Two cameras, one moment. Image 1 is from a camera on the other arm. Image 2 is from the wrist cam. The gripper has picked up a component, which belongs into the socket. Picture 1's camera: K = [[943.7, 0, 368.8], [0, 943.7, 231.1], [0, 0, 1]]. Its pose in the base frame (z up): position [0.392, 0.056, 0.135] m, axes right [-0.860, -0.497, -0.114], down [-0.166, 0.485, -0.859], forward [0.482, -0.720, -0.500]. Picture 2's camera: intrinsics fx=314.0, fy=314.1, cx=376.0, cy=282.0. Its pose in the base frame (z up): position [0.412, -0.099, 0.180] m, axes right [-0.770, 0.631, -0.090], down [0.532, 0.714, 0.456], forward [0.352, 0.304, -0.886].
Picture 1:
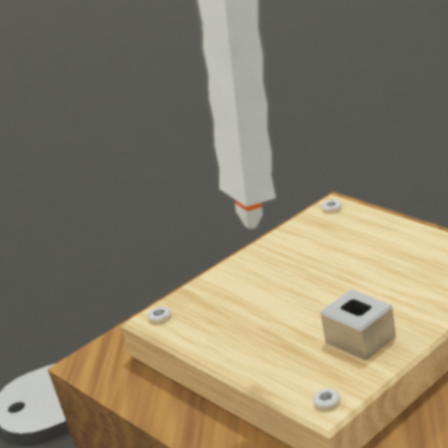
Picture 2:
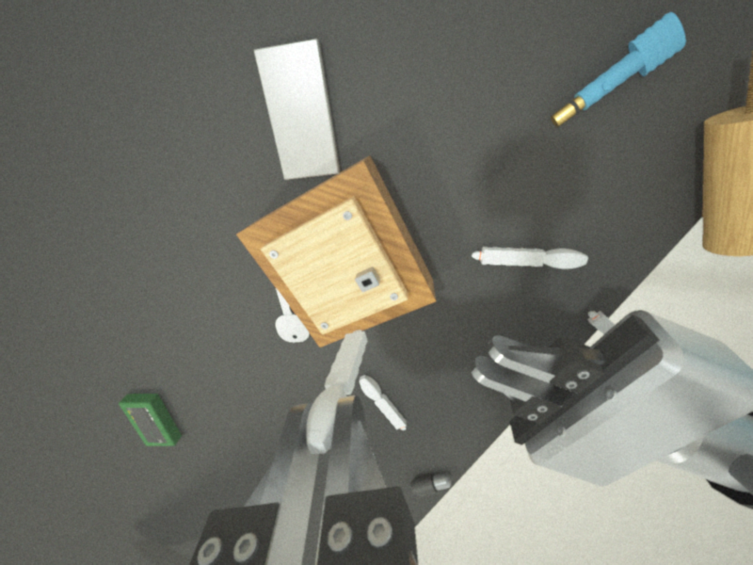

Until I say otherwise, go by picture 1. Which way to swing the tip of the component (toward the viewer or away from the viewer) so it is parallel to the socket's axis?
Away
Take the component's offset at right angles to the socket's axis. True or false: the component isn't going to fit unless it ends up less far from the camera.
False
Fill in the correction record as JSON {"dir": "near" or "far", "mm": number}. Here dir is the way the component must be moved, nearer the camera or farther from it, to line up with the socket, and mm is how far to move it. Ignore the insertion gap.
{"dir": "far", "mm": 1.6}
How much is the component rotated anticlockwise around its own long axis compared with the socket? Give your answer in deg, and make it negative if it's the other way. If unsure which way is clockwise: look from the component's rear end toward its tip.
-14
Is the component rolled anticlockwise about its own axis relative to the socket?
No
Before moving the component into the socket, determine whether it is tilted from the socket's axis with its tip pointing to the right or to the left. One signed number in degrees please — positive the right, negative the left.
-5
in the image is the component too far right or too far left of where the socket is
too far left
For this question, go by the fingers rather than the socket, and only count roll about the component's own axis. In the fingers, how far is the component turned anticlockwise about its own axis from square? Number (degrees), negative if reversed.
0
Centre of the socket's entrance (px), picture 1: (356, 307)
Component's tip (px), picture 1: (250, 226)
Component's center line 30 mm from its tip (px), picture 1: (231, 40)
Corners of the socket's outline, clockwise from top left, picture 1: (339, 308), (352, 298), (372, 306), (359, 316)
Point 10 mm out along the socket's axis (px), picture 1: (348, 258)
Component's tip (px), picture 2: (358, 331)
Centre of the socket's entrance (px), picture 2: (366, 282)
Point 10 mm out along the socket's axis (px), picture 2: (364, 292)
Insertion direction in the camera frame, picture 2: [0.09, -0.46, 0.89]
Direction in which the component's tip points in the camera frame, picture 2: [0.13, -0.37, 0.92]
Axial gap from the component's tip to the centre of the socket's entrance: 2.02 cm
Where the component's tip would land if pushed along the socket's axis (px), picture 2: (364, 308)
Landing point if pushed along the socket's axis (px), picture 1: (271, 328)
